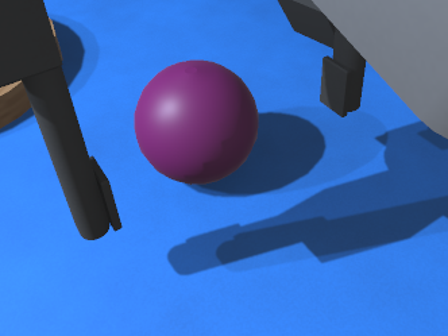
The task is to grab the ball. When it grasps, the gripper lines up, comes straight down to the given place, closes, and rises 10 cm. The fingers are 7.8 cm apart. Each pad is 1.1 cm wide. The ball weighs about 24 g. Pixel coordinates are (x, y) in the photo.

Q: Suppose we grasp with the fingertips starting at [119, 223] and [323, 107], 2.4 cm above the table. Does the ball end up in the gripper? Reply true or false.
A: false
